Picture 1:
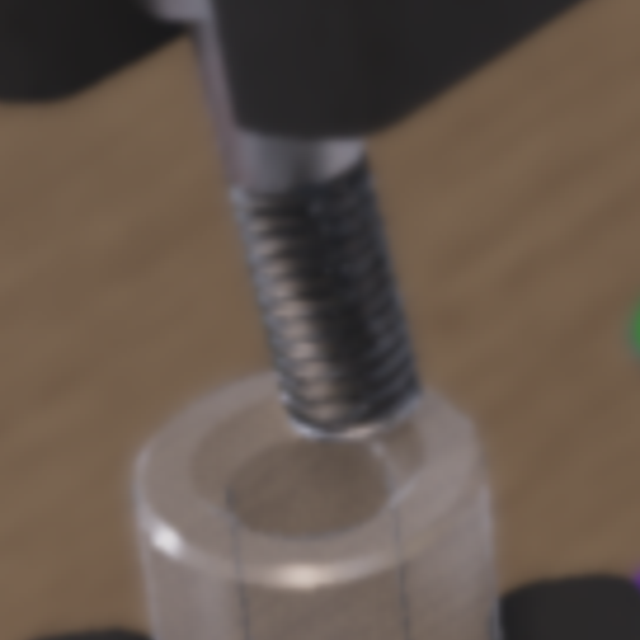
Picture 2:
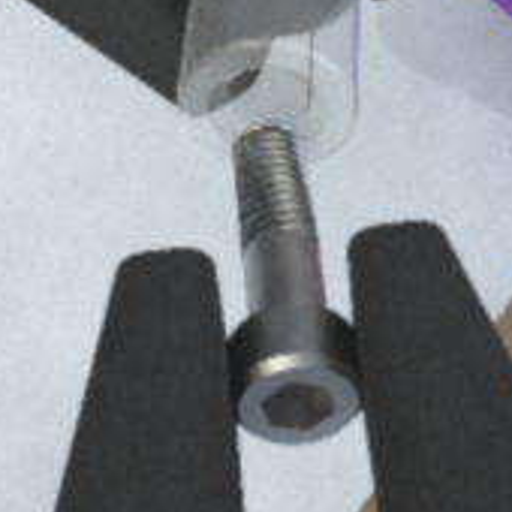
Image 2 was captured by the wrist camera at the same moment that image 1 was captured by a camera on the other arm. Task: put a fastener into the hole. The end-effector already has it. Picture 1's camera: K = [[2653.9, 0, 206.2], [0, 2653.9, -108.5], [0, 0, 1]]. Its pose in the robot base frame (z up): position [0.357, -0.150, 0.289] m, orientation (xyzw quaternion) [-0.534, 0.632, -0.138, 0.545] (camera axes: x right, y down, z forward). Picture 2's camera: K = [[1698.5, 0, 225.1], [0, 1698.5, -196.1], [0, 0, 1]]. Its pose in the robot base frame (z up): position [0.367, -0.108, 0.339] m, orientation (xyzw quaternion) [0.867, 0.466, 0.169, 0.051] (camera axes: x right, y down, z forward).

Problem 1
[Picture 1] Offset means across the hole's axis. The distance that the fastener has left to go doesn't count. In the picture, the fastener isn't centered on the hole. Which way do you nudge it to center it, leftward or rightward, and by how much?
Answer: Leftward, 2 mm
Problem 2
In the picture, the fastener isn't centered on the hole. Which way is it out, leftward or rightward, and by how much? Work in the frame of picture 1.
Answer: Rightward, 2 mm
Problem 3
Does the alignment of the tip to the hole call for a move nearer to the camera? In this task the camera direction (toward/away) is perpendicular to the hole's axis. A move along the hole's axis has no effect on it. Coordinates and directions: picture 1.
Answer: yes
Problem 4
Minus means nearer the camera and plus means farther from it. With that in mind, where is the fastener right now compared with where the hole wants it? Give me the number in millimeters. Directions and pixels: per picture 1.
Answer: +2 mm
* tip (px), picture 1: [355, 404]
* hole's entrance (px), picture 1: [307, 460]
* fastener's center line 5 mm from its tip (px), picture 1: [324, 279]
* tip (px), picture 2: [268, 147]
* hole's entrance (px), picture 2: [267, 111]
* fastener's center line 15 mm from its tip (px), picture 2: [289, 325]
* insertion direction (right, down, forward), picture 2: [0.08, -0.56, 0.83]
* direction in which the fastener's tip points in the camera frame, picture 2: [-0.06, -0.53, 0.84]
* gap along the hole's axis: 0 mm
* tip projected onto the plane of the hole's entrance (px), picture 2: [268, 142]
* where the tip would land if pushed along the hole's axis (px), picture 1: [356, 416]
